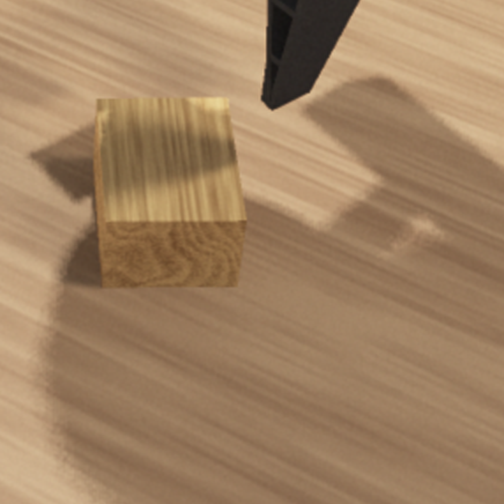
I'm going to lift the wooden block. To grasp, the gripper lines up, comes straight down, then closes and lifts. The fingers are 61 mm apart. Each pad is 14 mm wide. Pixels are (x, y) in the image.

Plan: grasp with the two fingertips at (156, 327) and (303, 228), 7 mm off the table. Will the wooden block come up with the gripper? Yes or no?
No
